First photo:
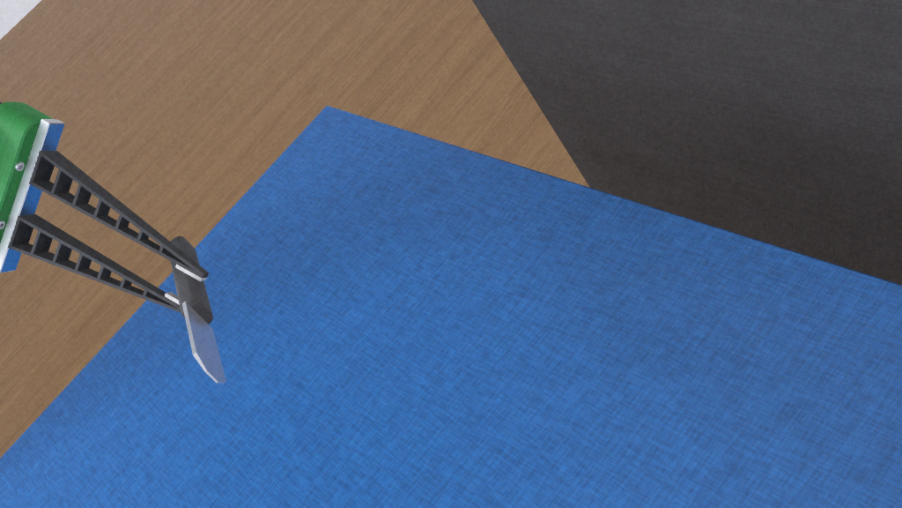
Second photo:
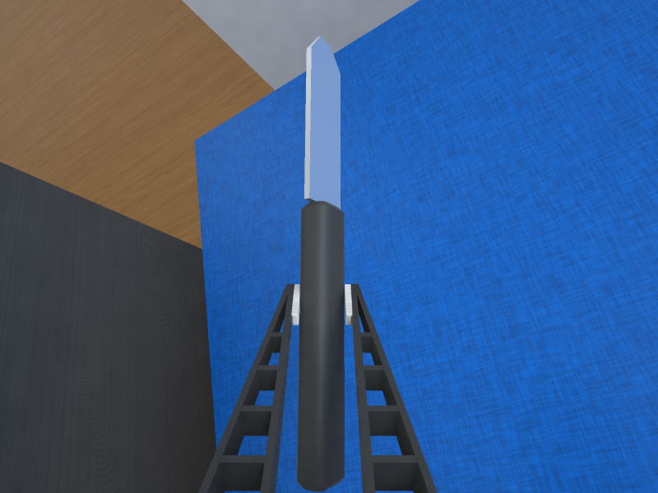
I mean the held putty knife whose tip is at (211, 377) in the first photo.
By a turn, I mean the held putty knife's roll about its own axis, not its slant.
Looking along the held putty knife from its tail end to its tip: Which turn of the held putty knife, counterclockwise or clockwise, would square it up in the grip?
Clockwise
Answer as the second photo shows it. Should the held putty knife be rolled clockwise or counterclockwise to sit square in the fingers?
Clockwise
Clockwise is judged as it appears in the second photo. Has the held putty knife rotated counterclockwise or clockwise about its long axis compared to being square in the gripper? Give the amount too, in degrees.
Counterclockwise, 31 deg
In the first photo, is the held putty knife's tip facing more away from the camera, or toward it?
Toward
